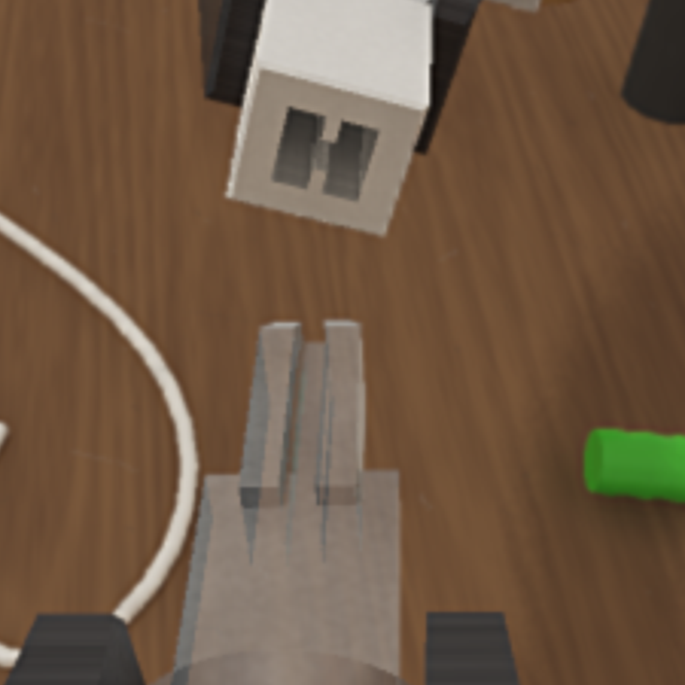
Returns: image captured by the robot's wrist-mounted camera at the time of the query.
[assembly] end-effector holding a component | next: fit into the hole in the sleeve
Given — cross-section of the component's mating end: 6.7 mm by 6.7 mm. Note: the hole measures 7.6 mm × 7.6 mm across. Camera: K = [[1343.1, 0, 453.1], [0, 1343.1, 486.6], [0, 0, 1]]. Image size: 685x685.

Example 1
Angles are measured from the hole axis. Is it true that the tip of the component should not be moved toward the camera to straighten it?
No
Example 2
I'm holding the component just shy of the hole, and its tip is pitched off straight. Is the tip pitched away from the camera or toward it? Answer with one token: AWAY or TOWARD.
AWAY
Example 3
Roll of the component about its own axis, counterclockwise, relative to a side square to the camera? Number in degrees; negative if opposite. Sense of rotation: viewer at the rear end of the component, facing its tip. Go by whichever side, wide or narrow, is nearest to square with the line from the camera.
8
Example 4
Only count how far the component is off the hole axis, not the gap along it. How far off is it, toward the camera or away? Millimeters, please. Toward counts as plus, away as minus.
+3 mm
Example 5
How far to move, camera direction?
3 mm away from the camera.
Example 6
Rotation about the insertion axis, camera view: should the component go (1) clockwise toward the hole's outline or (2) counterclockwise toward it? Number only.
1
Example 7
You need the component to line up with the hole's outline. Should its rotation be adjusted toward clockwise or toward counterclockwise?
It should be adjusted toward clockwise.
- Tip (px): (315, 352)
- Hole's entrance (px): (324, 155)
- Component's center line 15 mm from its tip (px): (303, 498)
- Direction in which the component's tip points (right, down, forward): [-0.03, -0.67, 0.74]
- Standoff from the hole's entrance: 26 mm
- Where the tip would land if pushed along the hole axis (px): (337, 128)
